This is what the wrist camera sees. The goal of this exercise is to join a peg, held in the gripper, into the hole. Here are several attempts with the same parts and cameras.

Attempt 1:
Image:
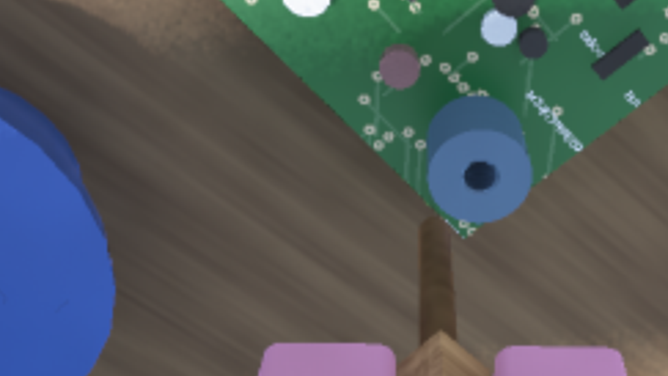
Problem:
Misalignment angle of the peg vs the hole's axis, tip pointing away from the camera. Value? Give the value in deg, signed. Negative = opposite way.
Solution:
0.0

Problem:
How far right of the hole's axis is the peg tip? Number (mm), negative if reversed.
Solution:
-7.7
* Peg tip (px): (433, 222)
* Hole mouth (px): (480, 177)
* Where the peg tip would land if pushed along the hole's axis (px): (431, 178)
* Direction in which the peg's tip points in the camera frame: [-0.08, -0.49, 0.87]

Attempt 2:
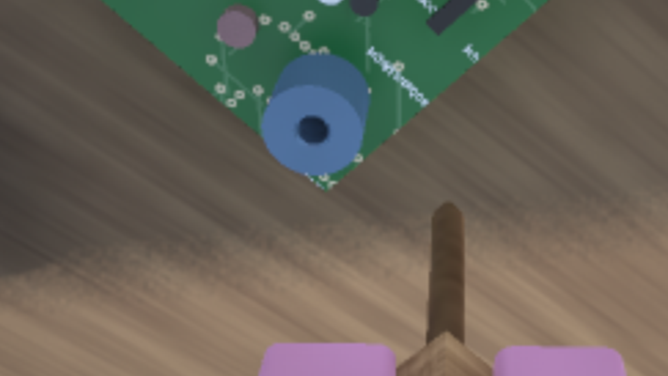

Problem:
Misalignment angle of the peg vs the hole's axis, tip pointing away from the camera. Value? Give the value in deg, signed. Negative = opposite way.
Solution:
-1.4

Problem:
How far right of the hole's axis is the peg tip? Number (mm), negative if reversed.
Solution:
22.7
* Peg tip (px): (448, 208)
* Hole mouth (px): (312, 131)
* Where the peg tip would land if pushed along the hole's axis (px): (449, 130)
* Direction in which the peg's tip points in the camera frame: [-0.03, -0.55, 0.84]

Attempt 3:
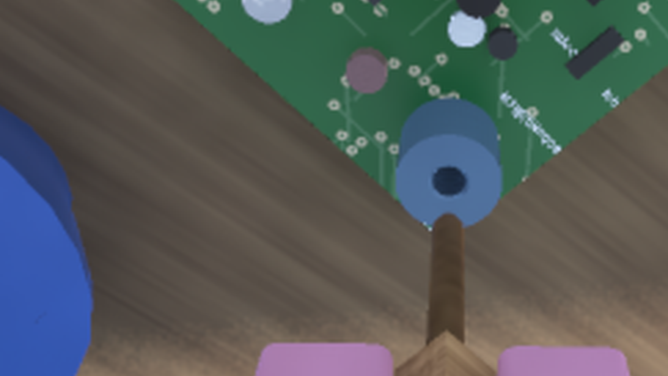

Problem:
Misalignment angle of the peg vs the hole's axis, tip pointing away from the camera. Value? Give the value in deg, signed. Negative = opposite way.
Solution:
0.0

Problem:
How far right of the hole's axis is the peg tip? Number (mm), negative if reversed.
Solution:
0.0
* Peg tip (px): (448, 219)
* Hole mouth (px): (448, 183)
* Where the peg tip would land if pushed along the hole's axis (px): (448, 183)
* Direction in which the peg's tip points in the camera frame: [-0.04, -0.50, 0.86]

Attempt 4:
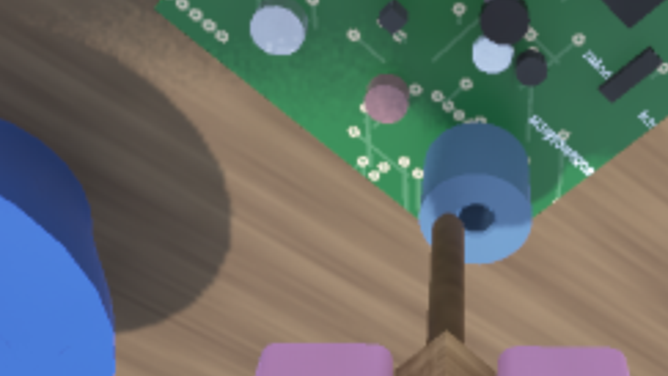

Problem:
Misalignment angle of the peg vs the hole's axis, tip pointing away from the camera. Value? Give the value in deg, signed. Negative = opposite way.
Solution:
6.4

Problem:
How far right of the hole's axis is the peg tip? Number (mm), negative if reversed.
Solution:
-4.1
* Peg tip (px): (448, 219)
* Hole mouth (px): (475, 220)
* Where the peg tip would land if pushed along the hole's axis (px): (448, 212)
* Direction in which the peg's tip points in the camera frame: [-0.04, -0.50, 0.86]

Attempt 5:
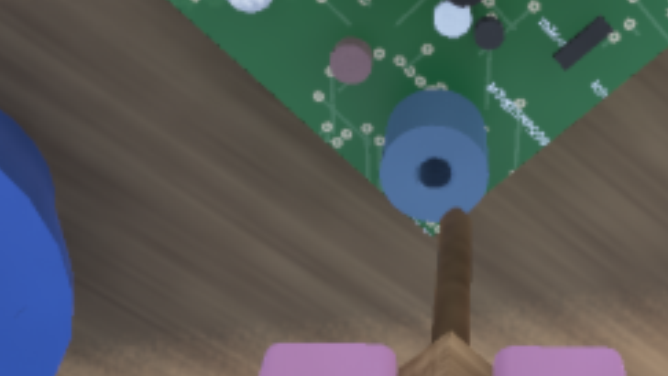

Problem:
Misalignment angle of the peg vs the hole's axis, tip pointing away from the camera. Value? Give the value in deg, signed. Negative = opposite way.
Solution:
-1.4

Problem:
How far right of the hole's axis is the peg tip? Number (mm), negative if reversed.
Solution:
3.4
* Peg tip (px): (456, 213)
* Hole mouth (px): (434, 175)
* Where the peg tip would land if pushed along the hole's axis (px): (456, 182)
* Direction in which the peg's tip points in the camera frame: [-0.01, -0.53, 0.85]

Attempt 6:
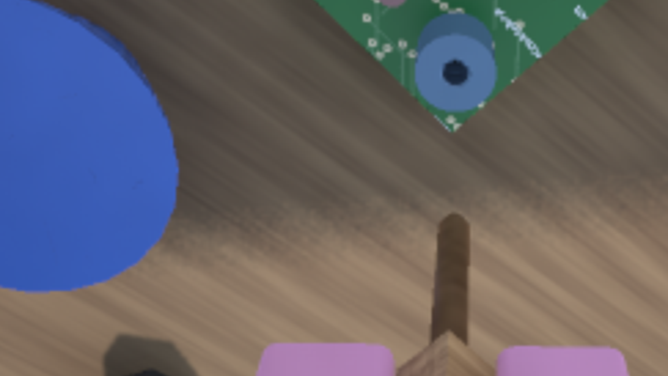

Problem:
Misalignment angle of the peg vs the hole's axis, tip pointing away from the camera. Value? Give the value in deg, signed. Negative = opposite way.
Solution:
0.1

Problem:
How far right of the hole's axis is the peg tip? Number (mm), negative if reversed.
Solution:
0.0
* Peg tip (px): (454, 219)
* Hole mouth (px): (455, 74)
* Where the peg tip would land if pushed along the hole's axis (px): (455, 67)
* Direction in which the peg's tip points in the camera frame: [-0.02, -0.50, 0.86]

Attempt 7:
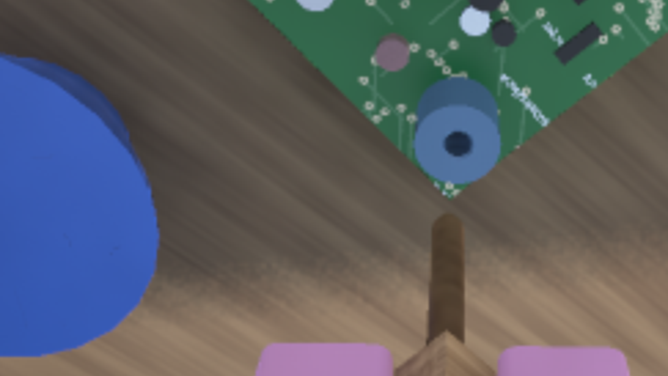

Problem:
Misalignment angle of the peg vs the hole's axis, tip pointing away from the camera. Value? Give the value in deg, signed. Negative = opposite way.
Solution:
0.0

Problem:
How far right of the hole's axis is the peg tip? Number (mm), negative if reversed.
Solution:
-1.6
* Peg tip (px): (448, 219)
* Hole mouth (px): (457, 145)
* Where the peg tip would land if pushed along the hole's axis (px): (449, 100)
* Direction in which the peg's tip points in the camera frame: [-0.04, -0.50, 0.86]

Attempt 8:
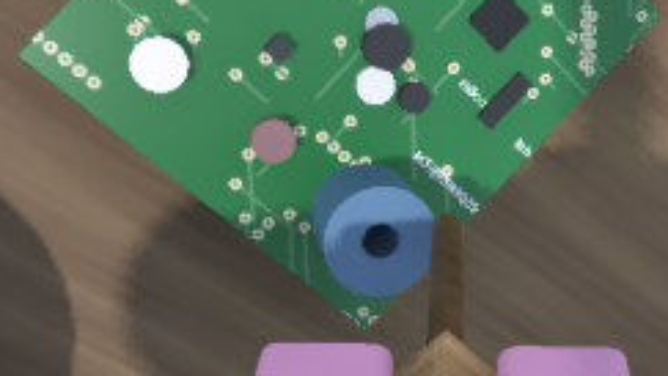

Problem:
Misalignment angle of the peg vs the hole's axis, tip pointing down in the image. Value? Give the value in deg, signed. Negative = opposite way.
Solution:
-12.7

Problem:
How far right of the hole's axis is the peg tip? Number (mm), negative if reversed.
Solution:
9.9
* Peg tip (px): (448, 219)
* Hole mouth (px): (381, 242)
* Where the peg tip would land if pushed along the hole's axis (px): (447, 218)
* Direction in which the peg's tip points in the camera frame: [-0.04, -0.50, 0.86]
